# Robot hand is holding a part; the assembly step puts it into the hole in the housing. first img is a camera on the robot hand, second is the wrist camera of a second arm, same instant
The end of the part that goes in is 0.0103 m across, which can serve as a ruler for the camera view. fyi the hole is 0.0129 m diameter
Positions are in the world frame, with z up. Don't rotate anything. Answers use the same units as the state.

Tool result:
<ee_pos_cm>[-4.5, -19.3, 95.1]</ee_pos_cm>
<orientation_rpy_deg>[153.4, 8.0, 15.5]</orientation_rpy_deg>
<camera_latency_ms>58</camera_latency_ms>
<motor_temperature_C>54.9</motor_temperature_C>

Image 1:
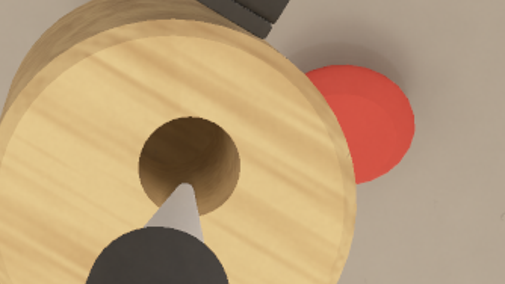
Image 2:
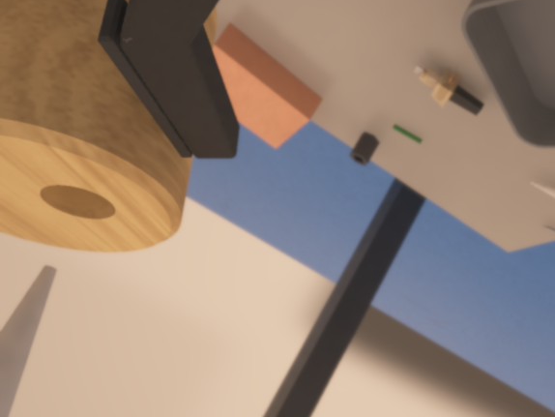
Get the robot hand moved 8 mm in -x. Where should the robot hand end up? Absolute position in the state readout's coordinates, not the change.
[-5.3, -19.3, 95.1]
